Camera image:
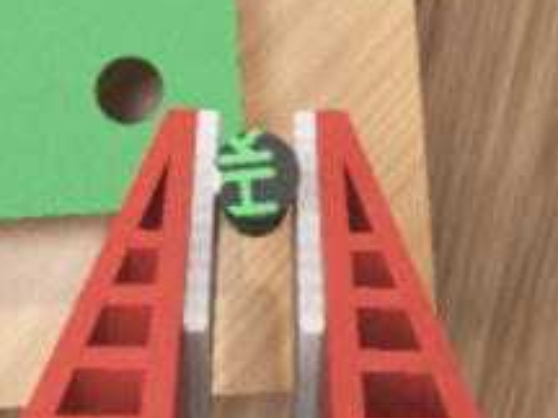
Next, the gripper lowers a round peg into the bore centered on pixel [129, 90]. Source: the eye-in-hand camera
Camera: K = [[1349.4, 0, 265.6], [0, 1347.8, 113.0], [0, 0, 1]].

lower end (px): [255, 207]
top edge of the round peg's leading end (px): [255, 176]
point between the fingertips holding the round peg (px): [256, 168]
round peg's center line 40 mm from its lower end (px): [255, 181]
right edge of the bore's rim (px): [164, 90]
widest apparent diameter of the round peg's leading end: 62 px
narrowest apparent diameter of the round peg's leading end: 61 px
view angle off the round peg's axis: 3 degrees
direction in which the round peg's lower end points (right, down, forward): [-0.01, 0.12, 0.99]
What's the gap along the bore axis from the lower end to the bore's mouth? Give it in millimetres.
Hard to tell from nearly end-on: about 0 to 10 mm. A look from the side would settle it.
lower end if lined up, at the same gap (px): [126, 87]
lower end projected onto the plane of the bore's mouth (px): [256, 208]
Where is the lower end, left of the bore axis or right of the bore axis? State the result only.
right
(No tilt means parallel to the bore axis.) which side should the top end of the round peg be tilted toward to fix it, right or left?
left
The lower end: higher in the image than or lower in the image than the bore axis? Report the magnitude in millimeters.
lower, 14.0 mm
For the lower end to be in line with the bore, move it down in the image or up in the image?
up
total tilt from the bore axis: 2 degrees
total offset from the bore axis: 20.6 mm
